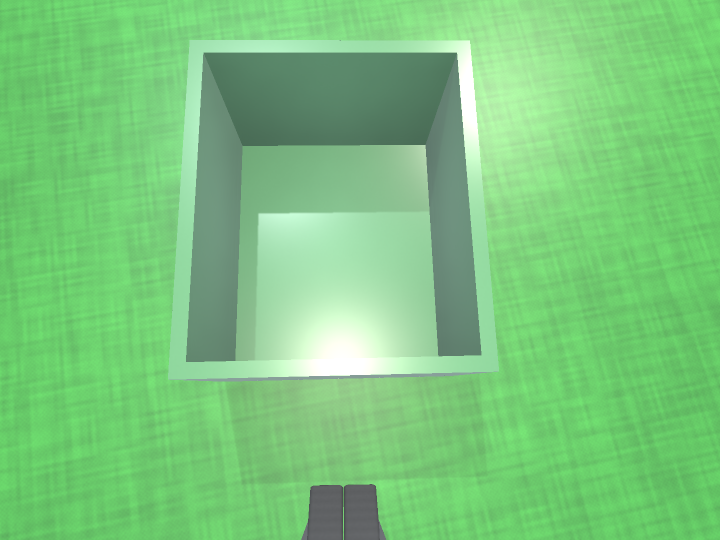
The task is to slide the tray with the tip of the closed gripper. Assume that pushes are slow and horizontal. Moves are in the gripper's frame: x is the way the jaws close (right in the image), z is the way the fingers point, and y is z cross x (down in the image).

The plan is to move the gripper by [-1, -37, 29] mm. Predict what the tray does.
It slides along with almost no turn.

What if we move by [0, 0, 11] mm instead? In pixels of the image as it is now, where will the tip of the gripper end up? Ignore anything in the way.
[343, 462]
